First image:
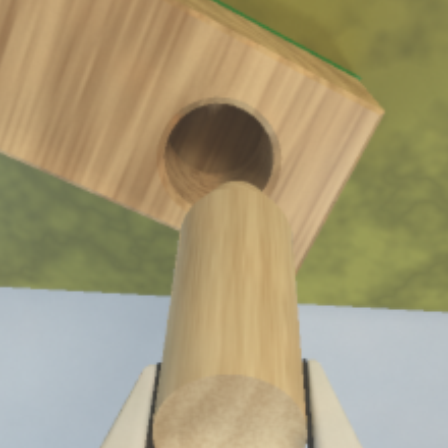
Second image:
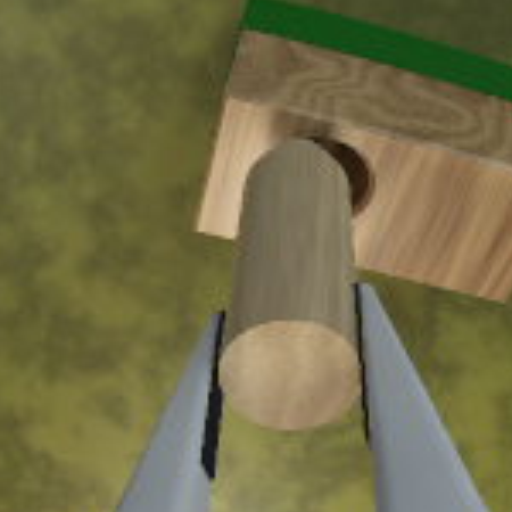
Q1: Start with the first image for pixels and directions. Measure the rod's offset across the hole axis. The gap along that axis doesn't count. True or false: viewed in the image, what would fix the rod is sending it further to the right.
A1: False
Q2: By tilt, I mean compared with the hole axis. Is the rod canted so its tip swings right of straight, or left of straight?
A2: Right
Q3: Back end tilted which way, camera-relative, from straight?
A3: Away from the camera.
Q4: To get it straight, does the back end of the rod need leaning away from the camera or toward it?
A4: Toward the camera
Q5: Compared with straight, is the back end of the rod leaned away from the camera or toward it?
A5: Away from the camera
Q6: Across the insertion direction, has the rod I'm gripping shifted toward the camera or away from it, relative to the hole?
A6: It has shifted away from the camera.
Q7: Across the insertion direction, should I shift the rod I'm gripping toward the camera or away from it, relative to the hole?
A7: I should shift it toward the camera.
